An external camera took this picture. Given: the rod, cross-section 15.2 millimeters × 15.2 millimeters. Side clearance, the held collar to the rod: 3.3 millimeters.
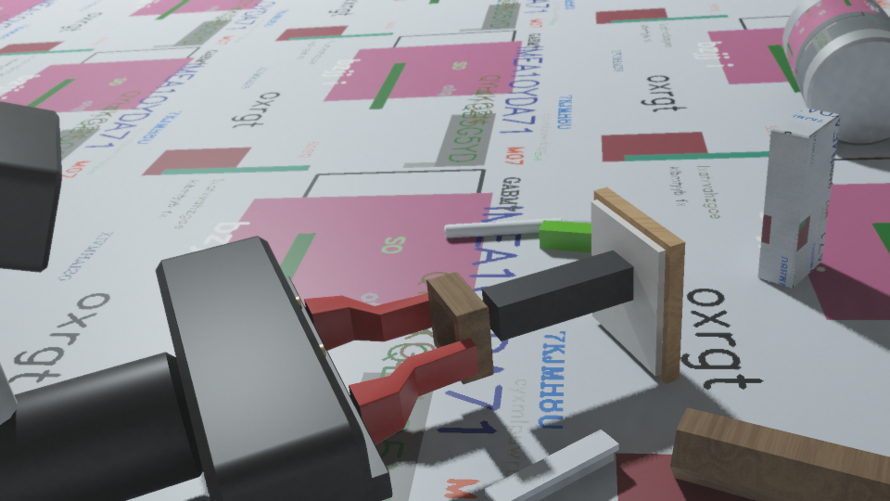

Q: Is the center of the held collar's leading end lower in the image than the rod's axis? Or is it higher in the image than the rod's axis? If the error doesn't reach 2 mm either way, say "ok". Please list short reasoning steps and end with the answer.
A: Leading end at (474, 322), rod at (491, 314)
Gap along the axis ≈ 6.2 mm
Pushed straight on, it lands at (489, 317)
Its miss has a component of 2.5 px toward the bottom of the picture
Scale that way ≈ 2.65 px/mm
Offset = 2.5 / 2.65 = 0.9 mm
=> ok

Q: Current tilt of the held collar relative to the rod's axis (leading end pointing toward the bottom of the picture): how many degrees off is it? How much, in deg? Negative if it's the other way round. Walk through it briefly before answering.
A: Leading end at (474, 322)
10 mm back along its center line: (450, 329)
If it were straight, that would be at (450, 329)
The difference has a component of 0.1 px toward the bottom of the picture
At about 2.68 px/mm, that's 0.1 / 2.68 = 0.0 mm
Its rear end leans asin(0.0 / 10) = 0° that way
=> 0

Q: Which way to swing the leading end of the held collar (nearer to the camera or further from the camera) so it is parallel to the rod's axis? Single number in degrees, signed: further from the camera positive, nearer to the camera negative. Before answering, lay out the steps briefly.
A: Leading end at (474, 322)
10 mm back along its center line: (450, 329)
If it were straight, that would be at (450, 329)
The difference has a component of 0.0 px nearer to the camera
At about 0.71 px/mm, that's 0.0 / 0.71 = 0.0 mm
Its rear end leans asin(0.0 / 10) = 0° that way
=> 0

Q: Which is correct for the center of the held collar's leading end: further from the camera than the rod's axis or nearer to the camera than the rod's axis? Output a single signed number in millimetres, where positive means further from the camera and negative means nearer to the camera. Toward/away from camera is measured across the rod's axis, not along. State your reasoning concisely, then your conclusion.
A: Leading end at (474, 322), rod at (491, 314)
Gap along the axis ≈ 6.2 mm
Pushed straight on, it lands at (489, 317)
Its miss has a component of 2.2 px further from the camera
Scale that way ≈ 0.82 px/mm
Offset = 2.2 / 0.82 = 2.7 mm
=> 2.7

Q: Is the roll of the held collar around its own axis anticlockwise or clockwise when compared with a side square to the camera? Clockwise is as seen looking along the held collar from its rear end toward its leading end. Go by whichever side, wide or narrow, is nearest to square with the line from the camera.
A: Clockwise
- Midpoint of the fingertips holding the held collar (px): (455, 331)
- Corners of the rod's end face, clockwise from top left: (481, 288), (498, 307), (500, 341), (484, 321)
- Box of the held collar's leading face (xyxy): [455, 270, 494, 376]
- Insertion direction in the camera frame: [0.92, -0.25, 0.28]
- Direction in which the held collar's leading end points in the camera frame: [0.92, -0.26, 0.29]
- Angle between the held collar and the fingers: 0°
